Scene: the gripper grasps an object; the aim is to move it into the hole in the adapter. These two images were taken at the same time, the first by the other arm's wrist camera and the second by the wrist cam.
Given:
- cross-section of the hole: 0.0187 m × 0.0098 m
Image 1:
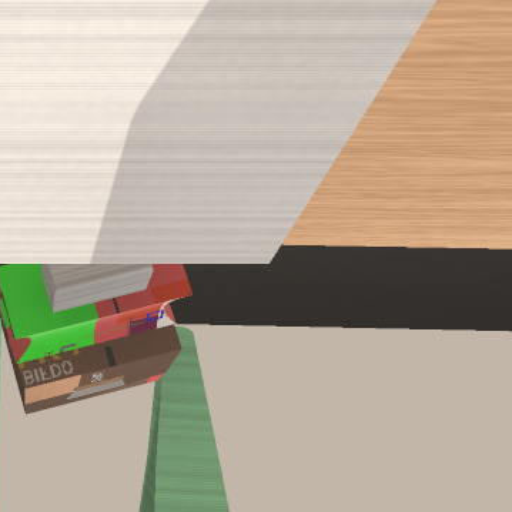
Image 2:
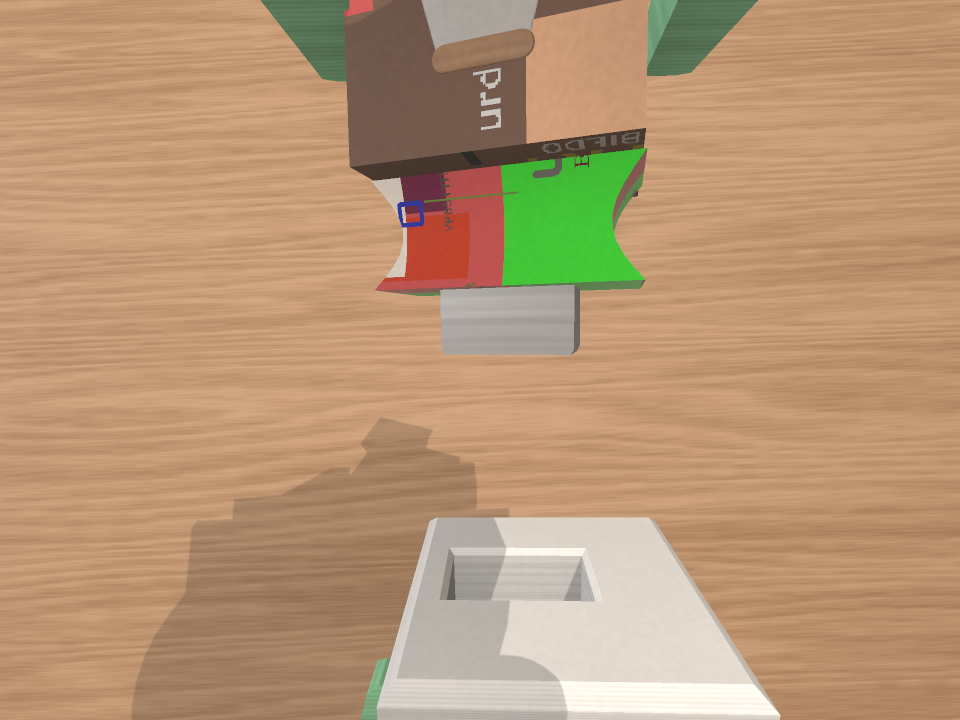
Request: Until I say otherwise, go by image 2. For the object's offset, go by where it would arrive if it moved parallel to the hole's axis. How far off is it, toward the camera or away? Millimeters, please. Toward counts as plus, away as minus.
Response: -2 mm
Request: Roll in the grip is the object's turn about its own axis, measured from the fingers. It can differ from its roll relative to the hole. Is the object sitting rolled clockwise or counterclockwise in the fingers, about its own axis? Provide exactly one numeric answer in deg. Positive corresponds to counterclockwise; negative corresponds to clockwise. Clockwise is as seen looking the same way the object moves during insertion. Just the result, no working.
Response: -18
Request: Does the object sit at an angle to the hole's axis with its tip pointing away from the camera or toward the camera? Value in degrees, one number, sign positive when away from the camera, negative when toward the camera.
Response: -5
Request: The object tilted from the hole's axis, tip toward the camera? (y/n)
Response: yes
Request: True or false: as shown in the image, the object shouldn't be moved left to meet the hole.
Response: True
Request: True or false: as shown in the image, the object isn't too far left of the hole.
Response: False
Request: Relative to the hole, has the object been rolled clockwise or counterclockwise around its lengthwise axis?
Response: clockwise
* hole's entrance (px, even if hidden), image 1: [118, 126]
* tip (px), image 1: [98, 259]
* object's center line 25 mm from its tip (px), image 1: [85, 318]
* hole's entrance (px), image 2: [518, 571]
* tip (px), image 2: [512, 352]
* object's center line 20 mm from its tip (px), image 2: [510, 192]
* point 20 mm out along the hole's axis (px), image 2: [517, 430]
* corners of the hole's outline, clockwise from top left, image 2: [453, 550], [581, 551], [596, 597], [446, 595]
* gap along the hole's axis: 30 mm
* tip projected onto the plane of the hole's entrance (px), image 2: [513, 564]
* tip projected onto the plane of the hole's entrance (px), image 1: [123, 114]
